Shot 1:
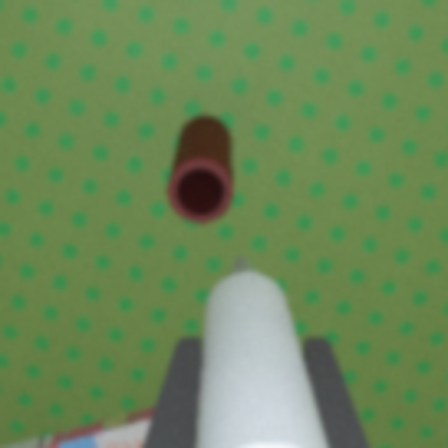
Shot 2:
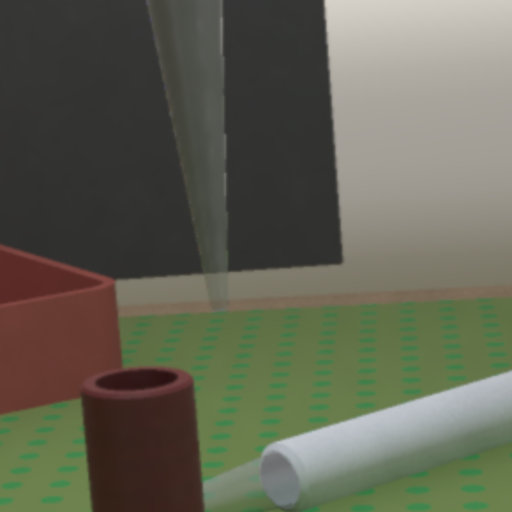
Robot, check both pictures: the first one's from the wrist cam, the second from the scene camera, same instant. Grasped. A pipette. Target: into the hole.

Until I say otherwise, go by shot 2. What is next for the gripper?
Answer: Swing the pipette's tail end 8 degrees toward the camera, pivoting on its tip. Move the pipette 9.5 mm left and 8.4 mm away from the camera. Then guide it straight in.

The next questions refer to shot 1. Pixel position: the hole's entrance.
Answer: (200, 191)

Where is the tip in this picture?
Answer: (241, 259)

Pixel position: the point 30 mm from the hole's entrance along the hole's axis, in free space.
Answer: (196, 240)

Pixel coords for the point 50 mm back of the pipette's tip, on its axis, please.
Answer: (248, 332)

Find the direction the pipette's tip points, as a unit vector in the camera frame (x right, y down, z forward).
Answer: [0.00, -0.17, 0.99]

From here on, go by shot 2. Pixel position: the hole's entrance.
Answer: (136, 379)

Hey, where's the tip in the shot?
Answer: (220, 310)

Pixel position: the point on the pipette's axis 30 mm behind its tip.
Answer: (187, 24)

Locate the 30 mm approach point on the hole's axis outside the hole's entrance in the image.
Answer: (112, 110)

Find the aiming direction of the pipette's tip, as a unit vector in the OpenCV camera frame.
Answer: [0.12, 0.99, 0.02]

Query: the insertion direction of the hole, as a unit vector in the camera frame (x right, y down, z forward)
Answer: [0.11, 0.98, 0.16]

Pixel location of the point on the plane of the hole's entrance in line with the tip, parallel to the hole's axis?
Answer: (227, 393)

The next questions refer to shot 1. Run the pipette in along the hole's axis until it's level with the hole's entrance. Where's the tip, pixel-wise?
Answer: (240, 244)

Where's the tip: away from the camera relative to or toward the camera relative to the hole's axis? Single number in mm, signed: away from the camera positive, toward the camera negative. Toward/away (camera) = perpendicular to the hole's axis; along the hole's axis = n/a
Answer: 10.2

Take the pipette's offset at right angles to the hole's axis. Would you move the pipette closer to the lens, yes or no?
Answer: Yes
